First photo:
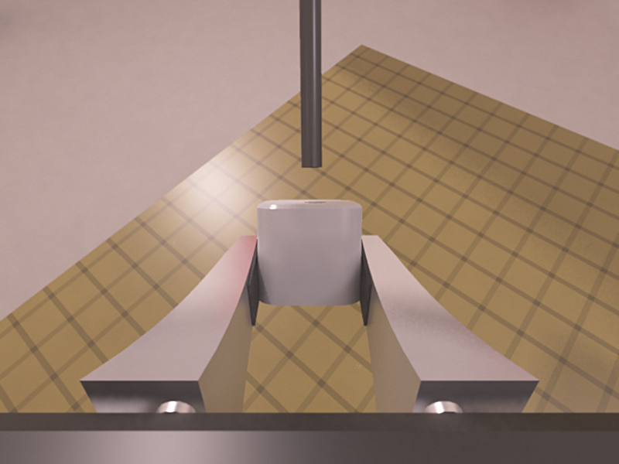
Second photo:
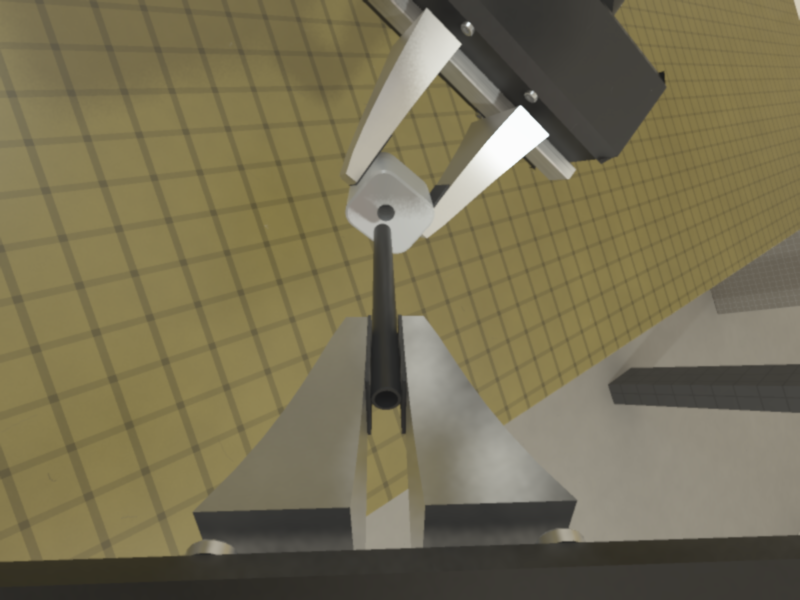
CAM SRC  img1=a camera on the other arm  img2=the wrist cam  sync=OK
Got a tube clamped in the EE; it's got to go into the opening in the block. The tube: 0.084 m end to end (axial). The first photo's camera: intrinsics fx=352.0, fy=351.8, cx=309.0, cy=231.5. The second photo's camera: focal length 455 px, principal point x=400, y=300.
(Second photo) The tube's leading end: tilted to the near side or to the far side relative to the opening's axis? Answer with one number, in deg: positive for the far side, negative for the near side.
-1

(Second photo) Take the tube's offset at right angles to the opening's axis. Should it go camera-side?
Yes.

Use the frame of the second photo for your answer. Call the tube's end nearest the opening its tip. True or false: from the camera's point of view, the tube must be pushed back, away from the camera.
False

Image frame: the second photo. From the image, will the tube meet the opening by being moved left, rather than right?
No

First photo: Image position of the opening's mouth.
x=315, y=202

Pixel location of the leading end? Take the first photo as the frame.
x=311, y=167

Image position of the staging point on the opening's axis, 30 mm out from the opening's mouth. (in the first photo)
x=315, y=97

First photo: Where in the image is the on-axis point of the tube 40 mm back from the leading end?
x=310, y=25

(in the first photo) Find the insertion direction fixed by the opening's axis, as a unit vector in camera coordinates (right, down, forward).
[0.00, 0.99, 0.15]

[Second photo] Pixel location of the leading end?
x=382, y=231

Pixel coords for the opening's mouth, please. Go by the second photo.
x=385, y=212

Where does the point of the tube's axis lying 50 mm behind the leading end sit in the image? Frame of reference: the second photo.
x=384, y=307

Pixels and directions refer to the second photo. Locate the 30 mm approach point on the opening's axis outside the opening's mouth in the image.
x=386, y=246

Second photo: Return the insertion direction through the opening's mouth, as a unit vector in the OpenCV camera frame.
[-0.04, -0.52, 0.85]

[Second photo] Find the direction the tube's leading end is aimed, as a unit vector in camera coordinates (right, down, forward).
[-0.04, -0.53, 0.85]

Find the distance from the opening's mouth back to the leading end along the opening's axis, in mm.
10.3 mm

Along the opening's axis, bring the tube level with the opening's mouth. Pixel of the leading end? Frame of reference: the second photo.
x=382, y=221

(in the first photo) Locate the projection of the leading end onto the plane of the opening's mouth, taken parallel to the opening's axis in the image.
x=311, y=201
